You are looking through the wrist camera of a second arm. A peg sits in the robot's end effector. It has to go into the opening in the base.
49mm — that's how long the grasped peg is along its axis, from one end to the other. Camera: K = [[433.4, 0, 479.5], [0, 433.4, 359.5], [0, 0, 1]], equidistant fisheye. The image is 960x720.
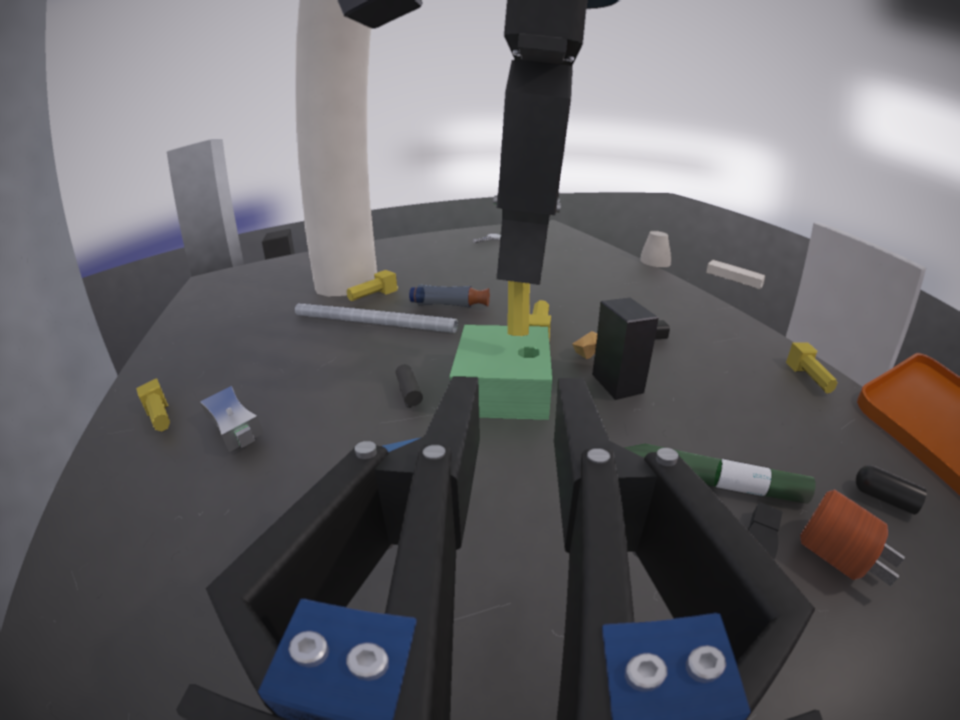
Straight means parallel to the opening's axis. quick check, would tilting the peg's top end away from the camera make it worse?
yes
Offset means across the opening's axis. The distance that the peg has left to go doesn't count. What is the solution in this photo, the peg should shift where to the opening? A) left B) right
B
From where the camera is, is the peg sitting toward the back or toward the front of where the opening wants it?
front
